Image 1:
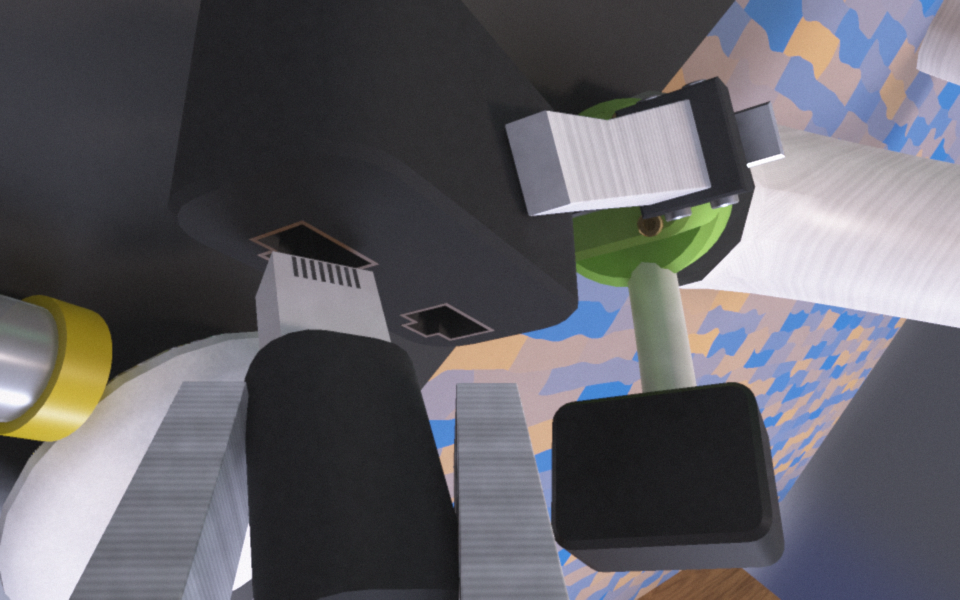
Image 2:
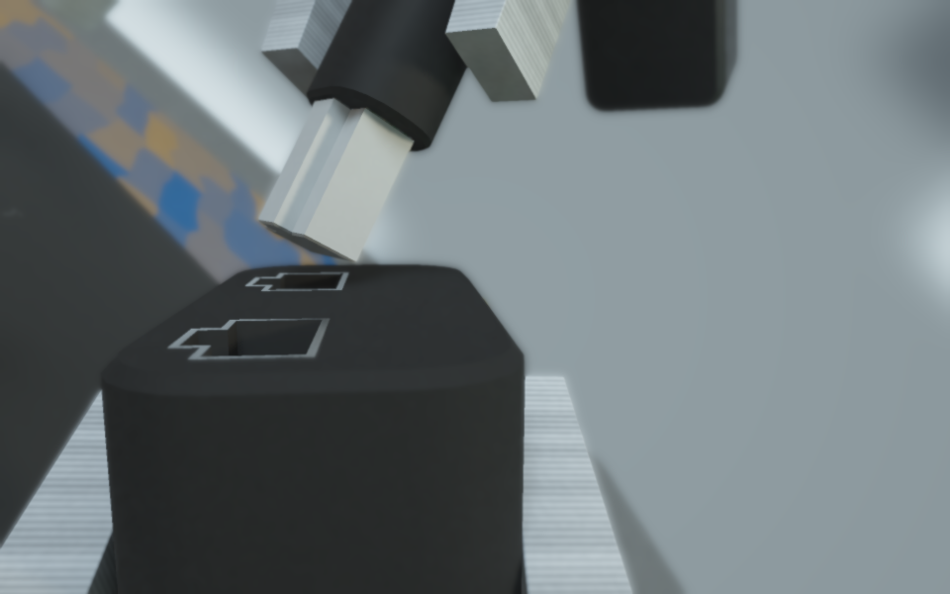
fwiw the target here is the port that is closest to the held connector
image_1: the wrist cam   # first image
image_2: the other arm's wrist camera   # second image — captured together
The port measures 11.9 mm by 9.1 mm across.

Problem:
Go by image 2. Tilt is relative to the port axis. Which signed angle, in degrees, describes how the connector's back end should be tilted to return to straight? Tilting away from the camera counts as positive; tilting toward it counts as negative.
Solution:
-11.7°

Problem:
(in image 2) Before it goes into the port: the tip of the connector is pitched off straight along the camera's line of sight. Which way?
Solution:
Toward the lens

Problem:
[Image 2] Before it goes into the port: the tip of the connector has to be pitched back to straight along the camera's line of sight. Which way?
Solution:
Away from the lens

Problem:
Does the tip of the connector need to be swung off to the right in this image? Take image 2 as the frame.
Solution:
Yes.

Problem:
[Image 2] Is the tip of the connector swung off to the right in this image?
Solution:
No.

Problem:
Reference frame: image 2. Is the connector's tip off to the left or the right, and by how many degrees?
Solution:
The left, 26.6°
